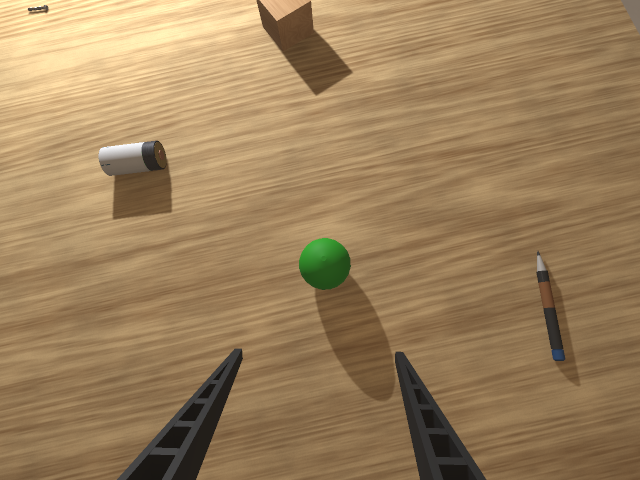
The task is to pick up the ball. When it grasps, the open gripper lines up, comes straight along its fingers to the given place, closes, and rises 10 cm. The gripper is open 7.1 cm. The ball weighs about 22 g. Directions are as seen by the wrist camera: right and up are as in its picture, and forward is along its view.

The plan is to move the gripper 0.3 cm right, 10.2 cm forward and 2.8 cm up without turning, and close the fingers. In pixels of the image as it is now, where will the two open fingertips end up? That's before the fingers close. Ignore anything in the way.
(274, 274) and (370, 275)

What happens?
The fingers miss it, and close on air.

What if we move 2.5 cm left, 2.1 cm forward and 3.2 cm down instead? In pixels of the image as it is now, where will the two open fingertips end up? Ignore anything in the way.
(202, 403) and (337, 406)

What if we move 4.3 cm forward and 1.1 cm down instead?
(257, 349) and (380, 352)

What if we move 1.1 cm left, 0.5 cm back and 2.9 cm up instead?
(215, 292) and (372, 294)

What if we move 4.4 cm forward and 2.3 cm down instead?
(258, 370) and (380, 373)
